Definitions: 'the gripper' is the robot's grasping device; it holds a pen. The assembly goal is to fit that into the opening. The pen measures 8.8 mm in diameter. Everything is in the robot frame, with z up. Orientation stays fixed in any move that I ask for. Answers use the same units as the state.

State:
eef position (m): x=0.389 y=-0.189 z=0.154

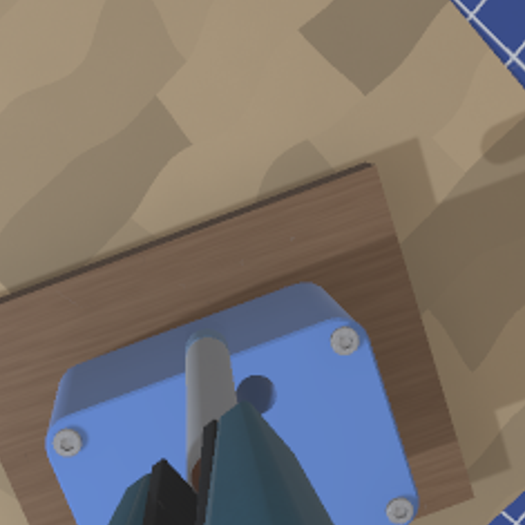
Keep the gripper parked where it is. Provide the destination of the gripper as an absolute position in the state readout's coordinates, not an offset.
x=0.389 y=-0.189 z=0.154
